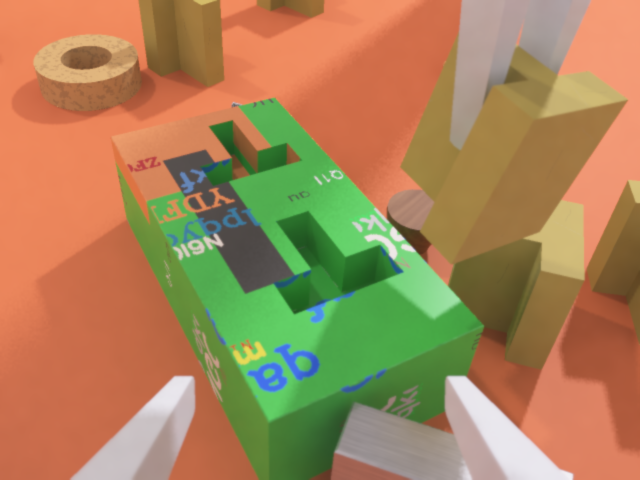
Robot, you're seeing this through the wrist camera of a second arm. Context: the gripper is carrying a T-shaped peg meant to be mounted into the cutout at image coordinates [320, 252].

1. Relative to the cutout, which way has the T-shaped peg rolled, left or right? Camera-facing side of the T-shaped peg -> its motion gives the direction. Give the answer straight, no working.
Right
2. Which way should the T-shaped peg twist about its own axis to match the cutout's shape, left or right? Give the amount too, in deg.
Left, 5 degrees
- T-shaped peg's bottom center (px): (453, 203)
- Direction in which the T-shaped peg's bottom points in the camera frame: [-0.26, 0.70, 0.66]
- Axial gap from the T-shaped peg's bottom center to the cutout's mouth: 25 mm
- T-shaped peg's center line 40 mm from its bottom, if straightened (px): (484, 81)
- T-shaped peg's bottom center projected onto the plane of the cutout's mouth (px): (439, 262)
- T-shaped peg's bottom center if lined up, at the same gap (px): (324, 192)
